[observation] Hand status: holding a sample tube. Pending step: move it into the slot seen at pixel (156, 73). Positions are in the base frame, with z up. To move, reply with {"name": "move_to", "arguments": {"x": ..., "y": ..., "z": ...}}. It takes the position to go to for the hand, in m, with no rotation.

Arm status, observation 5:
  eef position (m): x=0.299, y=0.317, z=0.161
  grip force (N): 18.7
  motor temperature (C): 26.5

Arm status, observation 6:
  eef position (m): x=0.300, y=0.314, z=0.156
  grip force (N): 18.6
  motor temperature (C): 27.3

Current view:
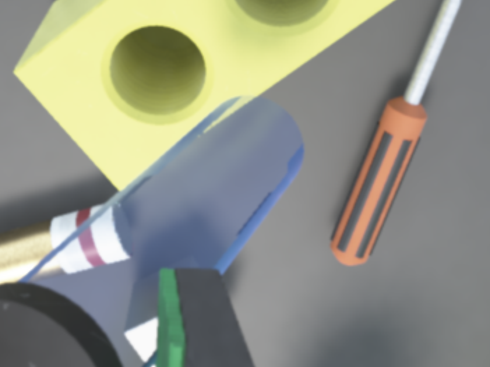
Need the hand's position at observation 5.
x=0.299, y=0.317, z=0.161
